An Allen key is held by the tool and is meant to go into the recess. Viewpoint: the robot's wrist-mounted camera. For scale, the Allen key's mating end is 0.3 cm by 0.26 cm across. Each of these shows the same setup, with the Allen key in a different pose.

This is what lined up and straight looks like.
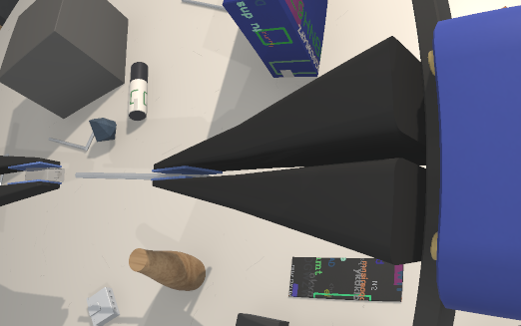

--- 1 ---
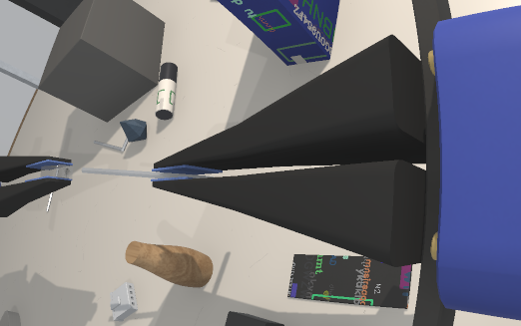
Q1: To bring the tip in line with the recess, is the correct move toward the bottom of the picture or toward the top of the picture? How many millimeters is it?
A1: Down, 0.4 mm
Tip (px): (83, 170)
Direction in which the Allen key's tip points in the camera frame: [-0.88, -0.11, 0.47]

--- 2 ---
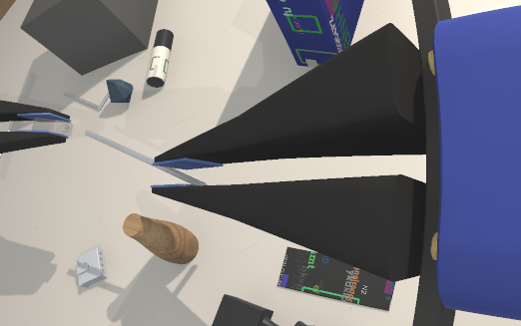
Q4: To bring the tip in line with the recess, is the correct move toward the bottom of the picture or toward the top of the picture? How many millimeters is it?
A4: Up, 0.4 mm
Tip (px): (86, 132)
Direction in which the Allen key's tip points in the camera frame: [-0.83, -0.42, 0.37]

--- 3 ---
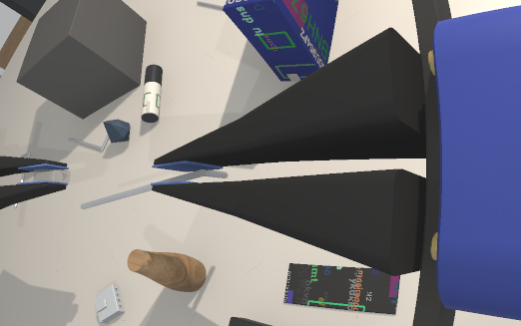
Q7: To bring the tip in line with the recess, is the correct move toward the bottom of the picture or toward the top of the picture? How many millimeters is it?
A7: Up, 14.8 mm
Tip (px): (82, 206)
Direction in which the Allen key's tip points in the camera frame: [-0.87, 0.20, 0.44]

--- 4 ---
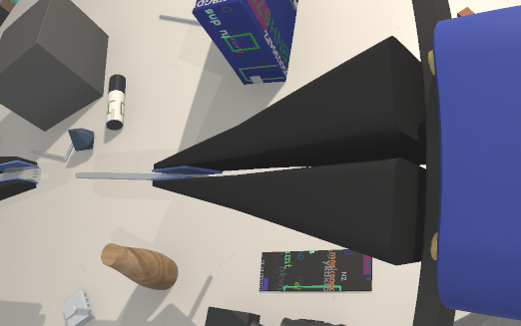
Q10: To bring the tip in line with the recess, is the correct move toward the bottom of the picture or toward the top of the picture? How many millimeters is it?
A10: Up, 1.4 mm
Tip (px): (76, 175)
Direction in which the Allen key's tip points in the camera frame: [-0.92, -0.06, 0.39]

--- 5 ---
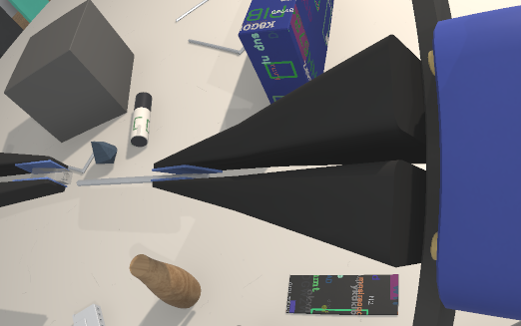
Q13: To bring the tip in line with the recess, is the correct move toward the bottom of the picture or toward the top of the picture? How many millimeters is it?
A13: Up, 3.1 mm
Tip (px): (78, 183)
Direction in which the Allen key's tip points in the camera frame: [-0.91, 0.01, 0.41]
